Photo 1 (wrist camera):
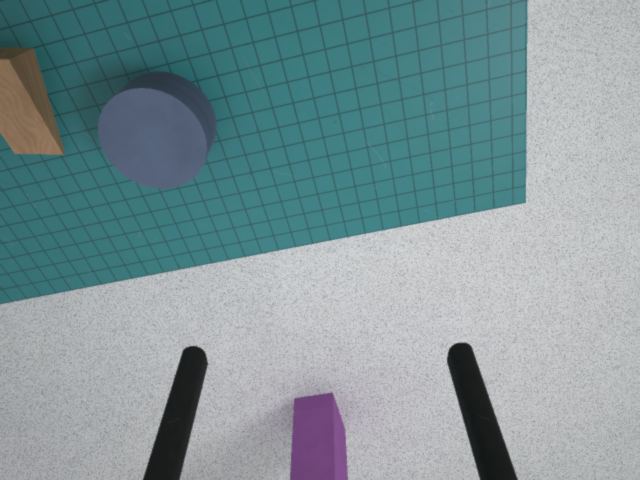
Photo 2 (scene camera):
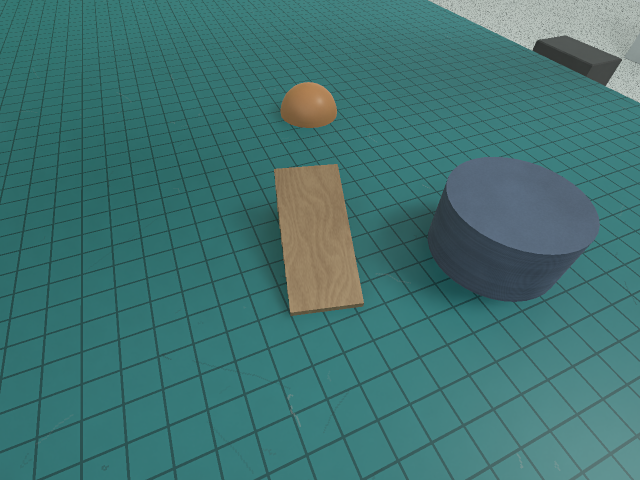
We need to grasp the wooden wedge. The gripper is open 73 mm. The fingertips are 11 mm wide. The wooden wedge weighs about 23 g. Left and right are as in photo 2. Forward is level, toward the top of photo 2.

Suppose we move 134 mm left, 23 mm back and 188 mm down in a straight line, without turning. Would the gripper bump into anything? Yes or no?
Yes
